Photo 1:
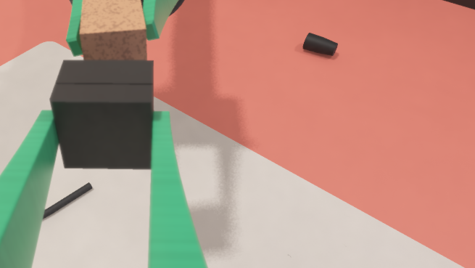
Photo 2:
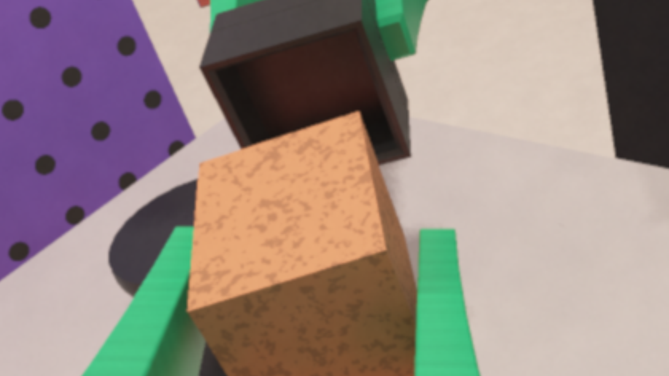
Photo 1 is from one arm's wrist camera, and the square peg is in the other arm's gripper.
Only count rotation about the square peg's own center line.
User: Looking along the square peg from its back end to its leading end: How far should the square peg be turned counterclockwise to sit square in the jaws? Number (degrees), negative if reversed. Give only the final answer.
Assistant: -15
